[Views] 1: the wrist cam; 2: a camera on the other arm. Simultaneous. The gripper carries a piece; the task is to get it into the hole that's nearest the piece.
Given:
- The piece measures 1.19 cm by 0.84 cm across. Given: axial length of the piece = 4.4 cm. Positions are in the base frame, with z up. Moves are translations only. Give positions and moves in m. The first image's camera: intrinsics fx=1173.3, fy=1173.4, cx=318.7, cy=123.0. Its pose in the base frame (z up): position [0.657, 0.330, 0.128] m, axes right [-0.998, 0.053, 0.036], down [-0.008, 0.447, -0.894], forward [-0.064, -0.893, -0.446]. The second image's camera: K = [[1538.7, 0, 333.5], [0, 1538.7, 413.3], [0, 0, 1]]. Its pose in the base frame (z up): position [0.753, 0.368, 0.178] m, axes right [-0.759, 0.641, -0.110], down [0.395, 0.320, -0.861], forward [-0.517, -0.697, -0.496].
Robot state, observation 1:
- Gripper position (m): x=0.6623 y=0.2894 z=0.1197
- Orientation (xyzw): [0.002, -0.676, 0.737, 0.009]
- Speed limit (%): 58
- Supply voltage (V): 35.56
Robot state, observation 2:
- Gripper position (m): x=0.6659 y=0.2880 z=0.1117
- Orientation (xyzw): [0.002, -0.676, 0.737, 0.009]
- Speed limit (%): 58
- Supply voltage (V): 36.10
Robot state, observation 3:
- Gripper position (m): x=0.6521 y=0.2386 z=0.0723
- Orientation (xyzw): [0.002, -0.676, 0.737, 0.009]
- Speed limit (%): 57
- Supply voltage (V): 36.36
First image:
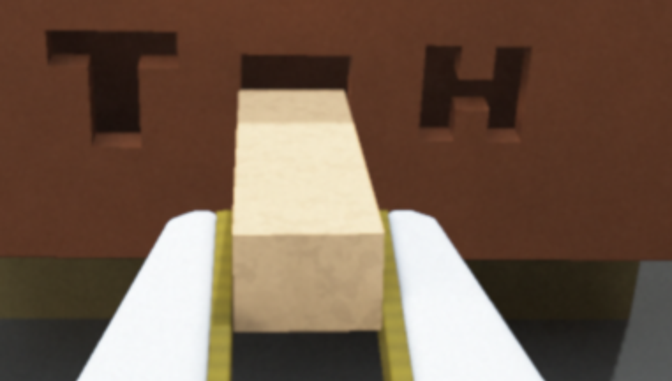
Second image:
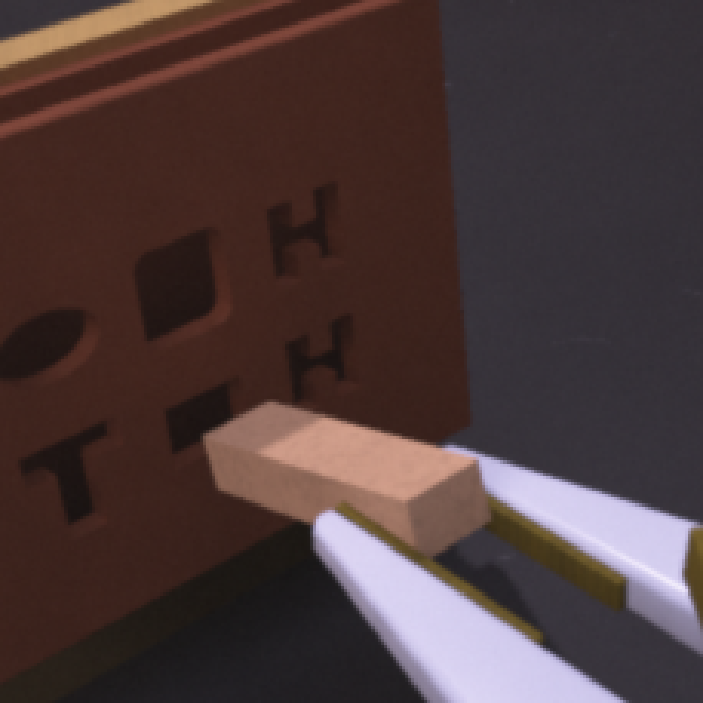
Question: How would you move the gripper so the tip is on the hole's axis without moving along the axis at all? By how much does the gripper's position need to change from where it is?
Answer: x=-0.0008 y=0.0000 z=-0.0004
